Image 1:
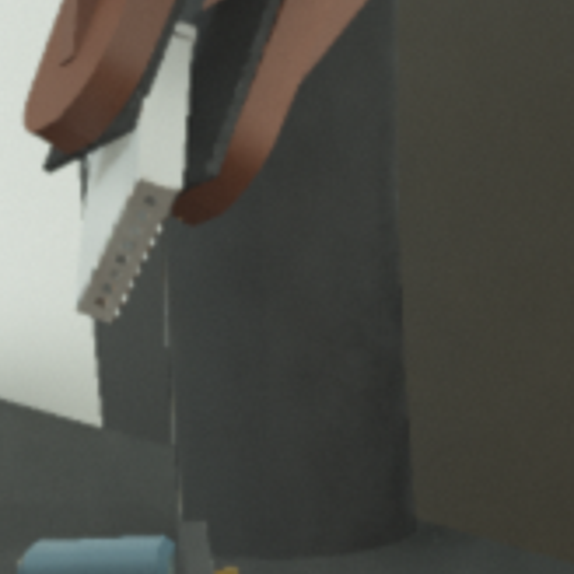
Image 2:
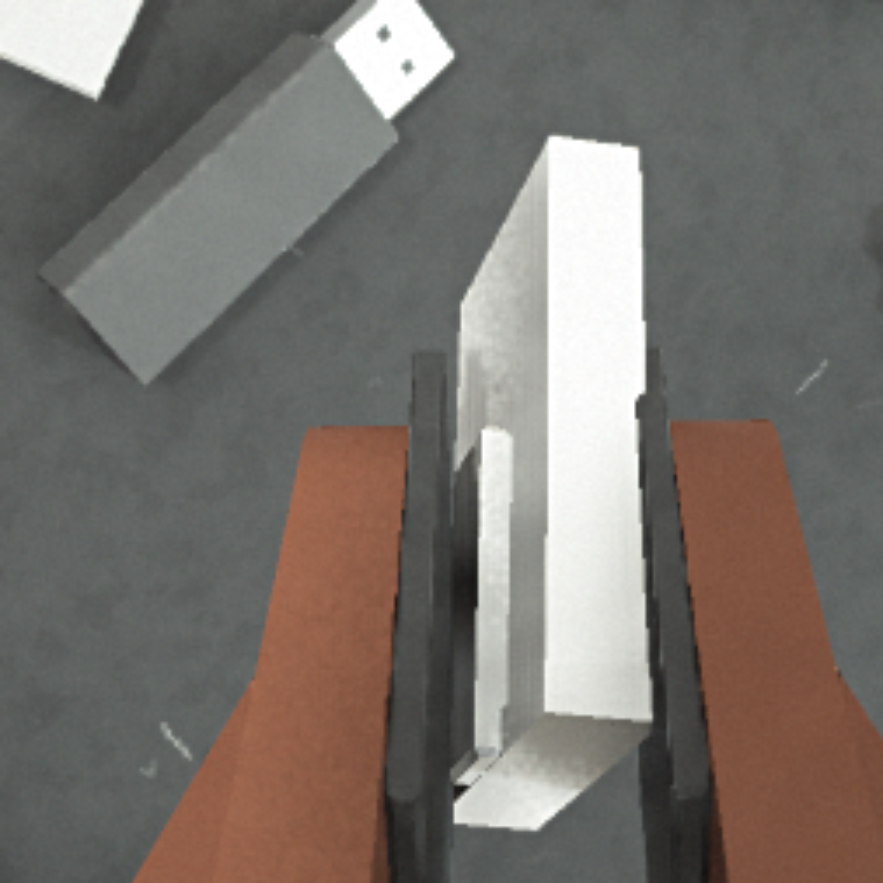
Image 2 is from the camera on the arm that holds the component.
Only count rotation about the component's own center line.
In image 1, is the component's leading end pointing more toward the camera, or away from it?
toward

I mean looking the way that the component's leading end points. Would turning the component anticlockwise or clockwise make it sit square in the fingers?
anticlockwise
